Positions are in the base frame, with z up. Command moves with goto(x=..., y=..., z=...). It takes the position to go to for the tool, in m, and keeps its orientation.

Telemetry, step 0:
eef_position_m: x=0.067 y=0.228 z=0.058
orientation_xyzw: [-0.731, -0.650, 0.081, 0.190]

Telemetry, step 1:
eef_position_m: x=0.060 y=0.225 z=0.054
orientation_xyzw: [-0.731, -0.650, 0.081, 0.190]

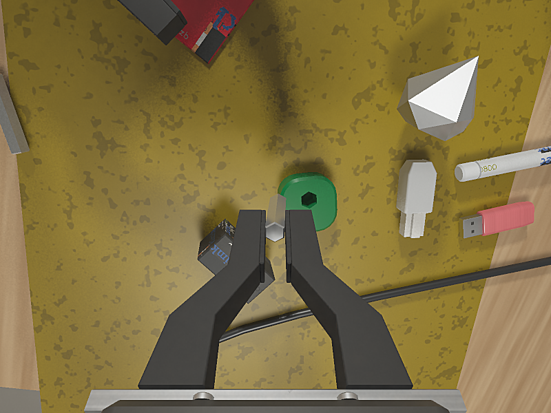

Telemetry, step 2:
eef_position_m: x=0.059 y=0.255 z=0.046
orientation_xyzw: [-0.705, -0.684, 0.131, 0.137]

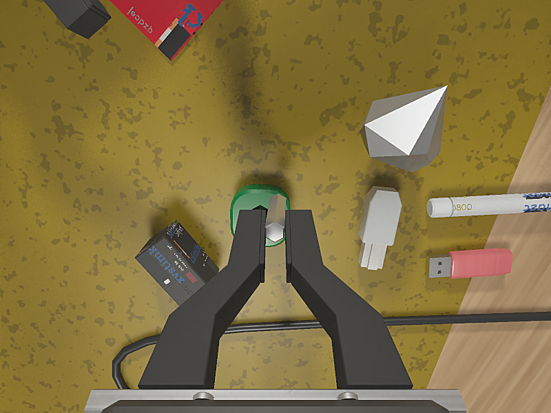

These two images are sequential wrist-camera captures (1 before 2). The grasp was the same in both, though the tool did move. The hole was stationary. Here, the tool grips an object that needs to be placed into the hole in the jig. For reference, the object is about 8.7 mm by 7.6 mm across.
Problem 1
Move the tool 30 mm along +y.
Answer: goto(x=0.059, y=0.285, z=0.046)

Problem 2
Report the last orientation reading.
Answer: [-0.705, -0.684, 0.131, 0.137]

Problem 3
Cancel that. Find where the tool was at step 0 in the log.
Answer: x=0.067 y=0.228 z=0.058
